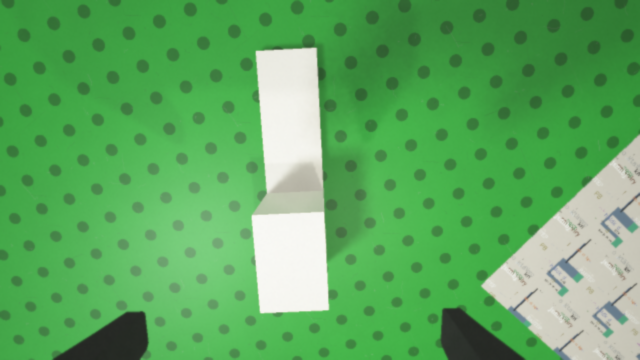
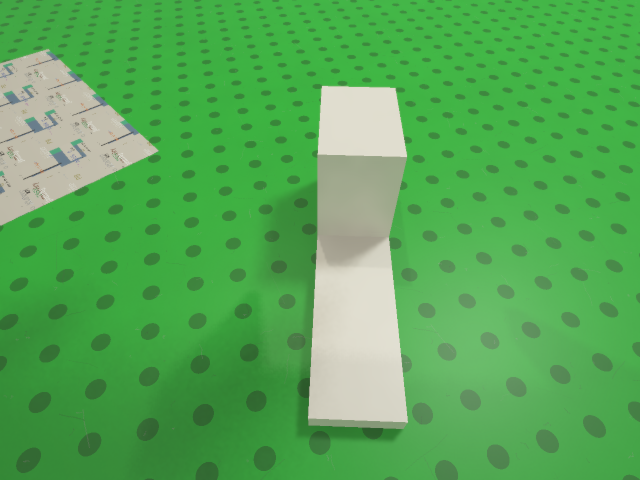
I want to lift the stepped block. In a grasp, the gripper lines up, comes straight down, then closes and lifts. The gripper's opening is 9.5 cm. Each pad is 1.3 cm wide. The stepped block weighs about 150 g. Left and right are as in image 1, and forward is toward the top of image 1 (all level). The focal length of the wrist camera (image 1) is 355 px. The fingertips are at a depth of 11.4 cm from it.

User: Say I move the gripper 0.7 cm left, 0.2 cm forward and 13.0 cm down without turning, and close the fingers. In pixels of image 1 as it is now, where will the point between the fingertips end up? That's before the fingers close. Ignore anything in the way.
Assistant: (297, 211)

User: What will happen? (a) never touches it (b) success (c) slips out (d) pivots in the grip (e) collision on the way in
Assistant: b
